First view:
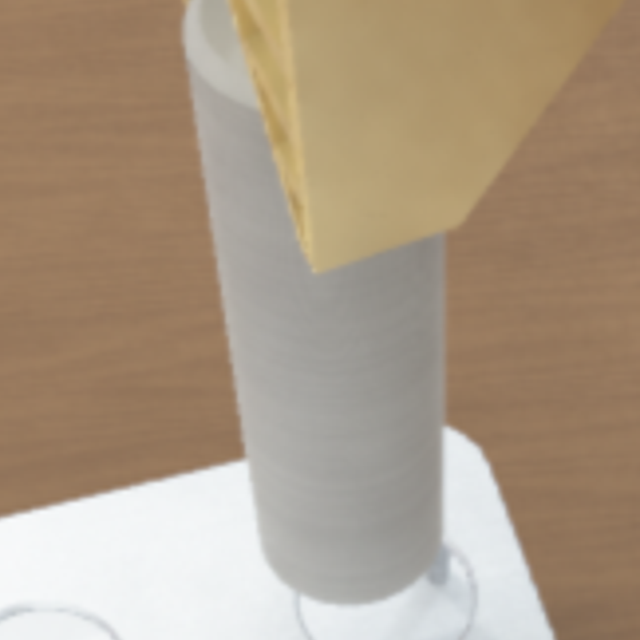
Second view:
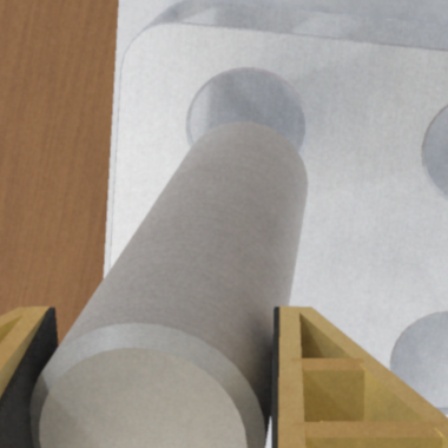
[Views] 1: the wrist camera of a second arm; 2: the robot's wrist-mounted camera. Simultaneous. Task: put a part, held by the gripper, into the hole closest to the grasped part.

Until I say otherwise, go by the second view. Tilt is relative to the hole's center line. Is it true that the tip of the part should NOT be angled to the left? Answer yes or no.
no
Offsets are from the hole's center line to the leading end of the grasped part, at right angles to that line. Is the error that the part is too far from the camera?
Yes
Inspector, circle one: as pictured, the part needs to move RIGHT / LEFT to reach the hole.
Left
